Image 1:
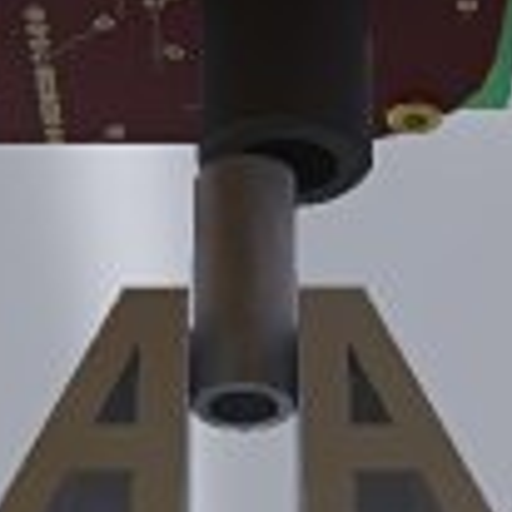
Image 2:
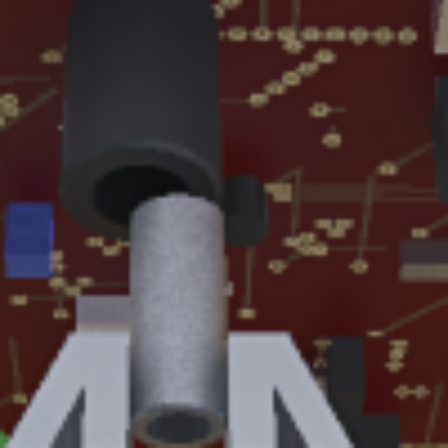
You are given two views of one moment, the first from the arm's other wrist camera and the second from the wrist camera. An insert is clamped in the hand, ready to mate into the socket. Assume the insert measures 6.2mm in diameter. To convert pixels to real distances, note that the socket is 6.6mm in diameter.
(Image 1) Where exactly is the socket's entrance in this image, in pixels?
(285, 167)

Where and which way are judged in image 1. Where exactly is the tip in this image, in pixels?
(245, 183)

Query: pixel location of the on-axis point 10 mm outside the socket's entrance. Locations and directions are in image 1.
(286, 312)

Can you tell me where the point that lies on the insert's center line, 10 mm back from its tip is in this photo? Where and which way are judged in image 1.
(244, 326)

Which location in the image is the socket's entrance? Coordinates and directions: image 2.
(140, 196)

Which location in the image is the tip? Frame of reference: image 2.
(177, 221)

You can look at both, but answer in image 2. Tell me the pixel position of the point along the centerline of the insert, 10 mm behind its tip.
(178, 353)

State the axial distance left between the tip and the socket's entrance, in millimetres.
2

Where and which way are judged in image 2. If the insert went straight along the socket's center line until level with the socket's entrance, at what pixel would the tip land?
(177, 202)

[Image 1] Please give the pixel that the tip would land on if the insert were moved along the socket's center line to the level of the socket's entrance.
(245, 161)

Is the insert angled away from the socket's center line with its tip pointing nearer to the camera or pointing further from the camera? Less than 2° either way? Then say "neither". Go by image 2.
nearer

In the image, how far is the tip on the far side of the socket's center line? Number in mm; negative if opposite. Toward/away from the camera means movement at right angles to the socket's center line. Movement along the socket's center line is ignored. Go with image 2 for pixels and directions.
+1
